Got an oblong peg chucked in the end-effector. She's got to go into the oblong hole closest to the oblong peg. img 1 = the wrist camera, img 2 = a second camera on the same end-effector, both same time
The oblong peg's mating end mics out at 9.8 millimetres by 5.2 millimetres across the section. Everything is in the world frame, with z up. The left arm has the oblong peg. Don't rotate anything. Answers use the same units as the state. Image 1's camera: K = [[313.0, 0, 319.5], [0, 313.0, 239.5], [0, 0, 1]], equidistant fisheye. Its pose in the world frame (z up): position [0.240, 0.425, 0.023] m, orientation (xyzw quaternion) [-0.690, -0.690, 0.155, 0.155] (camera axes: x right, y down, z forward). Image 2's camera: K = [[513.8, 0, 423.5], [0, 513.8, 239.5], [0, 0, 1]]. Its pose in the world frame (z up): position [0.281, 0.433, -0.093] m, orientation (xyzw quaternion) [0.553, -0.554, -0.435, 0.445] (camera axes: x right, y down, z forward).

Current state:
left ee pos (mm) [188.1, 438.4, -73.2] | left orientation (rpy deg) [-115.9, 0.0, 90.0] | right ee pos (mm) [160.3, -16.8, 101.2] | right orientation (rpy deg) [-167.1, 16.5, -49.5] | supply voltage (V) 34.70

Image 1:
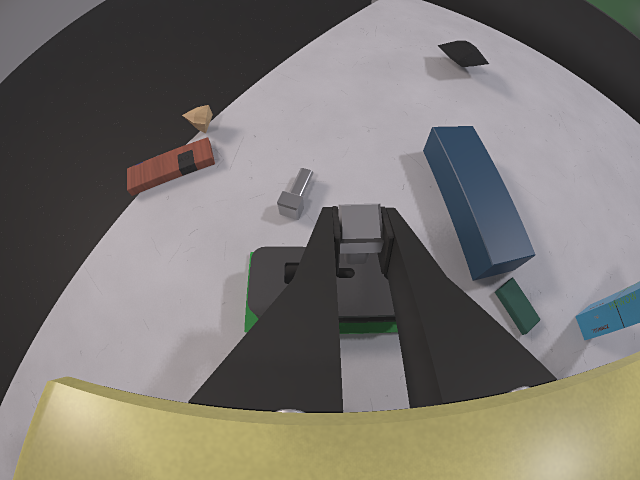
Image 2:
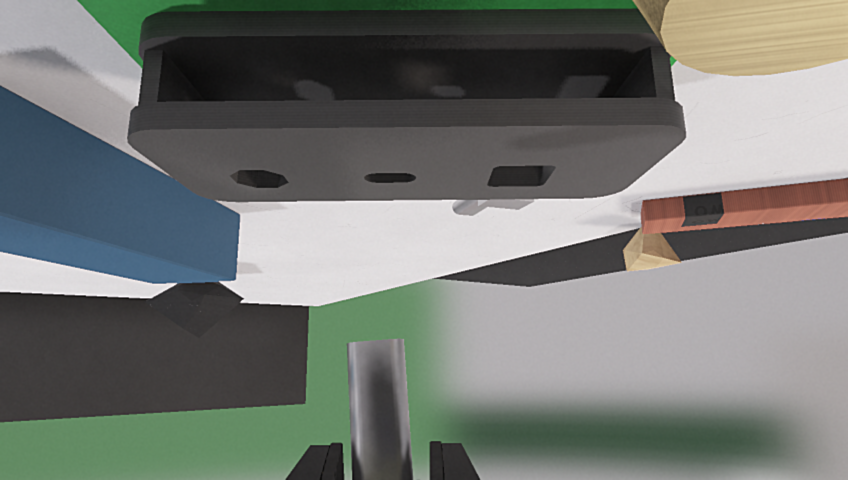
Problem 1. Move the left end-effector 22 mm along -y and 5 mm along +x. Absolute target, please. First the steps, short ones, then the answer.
Now at [188.1, 438.4, -73.2]
Move by [5.0, -22.0, 0.0]
x: 188.1 + 5.0 = 193.1
y: 438.4 - 22.0 = 416.4
z: -73.2 + 0.0 = -73.2
So: [193.1, 416.4, -73.2]
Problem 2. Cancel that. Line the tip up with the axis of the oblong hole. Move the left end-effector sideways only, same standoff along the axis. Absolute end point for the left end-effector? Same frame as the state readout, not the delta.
[183.6, 436.2, -73.2]
